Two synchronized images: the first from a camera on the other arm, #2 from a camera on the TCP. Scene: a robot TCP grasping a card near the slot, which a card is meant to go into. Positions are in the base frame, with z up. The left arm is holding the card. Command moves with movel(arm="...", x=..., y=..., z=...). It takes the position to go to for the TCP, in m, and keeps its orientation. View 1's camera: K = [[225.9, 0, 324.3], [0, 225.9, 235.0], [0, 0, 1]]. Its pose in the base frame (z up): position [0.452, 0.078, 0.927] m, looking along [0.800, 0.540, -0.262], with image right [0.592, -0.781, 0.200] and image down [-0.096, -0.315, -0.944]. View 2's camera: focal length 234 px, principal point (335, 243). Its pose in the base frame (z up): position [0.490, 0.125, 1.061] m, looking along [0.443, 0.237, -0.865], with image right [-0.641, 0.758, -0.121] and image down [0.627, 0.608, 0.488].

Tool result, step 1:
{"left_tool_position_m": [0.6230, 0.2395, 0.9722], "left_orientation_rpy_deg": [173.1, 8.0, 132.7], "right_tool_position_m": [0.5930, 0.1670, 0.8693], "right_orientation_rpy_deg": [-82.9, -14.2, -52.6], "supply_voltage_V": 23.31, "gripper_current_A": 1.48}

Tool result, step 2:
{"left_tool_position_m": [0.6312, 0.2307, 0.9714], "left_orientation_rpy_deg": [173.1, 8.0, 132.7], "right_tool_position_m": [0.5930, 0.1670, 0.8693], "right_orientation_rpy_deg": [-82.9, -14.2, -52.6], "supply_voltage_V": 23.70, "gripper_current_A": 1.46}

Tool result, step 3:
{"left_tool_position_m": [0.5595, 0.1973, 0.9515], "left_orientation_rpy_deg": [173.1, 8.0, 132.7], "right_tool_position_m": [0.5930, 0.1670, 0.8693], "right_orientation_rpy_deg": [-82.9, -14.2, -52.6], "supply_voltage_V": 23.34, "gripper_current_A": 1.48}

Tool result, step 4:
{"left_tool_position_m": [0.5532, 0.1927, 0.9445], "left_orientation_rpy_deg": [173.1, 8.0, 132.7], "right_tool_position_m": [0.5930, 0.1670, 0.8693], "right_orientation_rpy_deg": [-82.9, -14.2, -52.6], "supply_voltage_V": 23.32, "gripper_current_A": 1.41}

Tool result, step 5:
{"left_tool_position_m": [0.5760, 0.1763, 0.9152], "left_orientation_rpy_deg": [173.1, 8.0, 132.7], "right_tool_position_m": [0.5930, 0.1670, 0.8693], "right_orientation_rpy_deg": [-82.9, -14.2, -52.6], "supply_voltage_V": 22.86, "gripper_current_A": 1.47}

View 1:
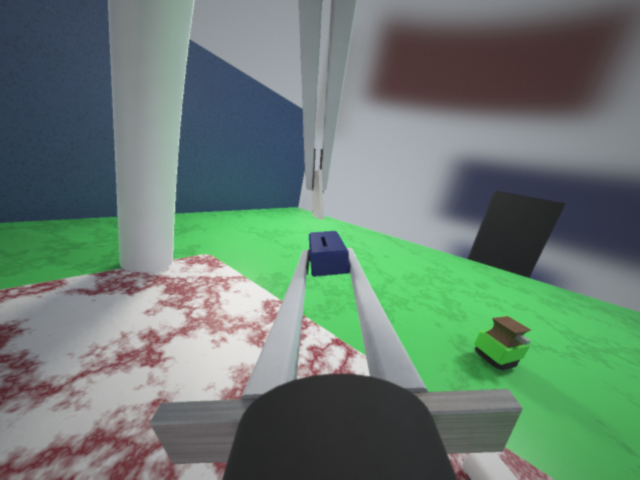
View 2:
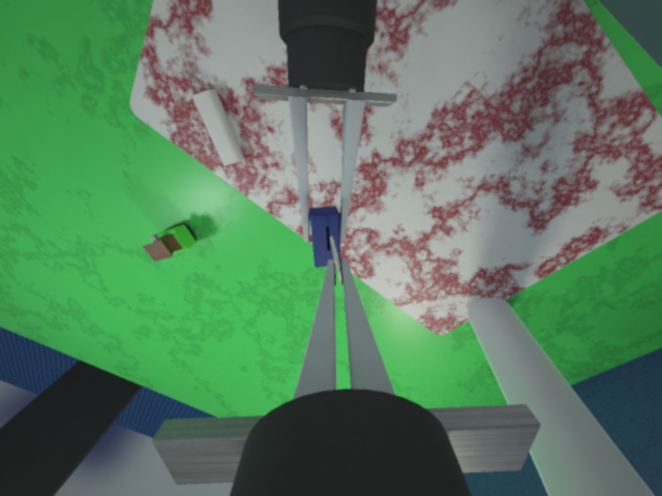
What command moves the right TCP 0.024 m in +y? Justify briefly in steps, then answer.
Now at [0.5930, 0.1670, 0.8693]
Move by [0.0000, 0.0240, 0.0000]
x: 0.5930 + 0.0000 = 0.5930
y: 0.1670 + 0.0240 = 0.1910
z: 0.8693 + 0.0000 = 0.8693
=> movel(arm="right", x=0.5930, y=0.1910, z=0.8693)
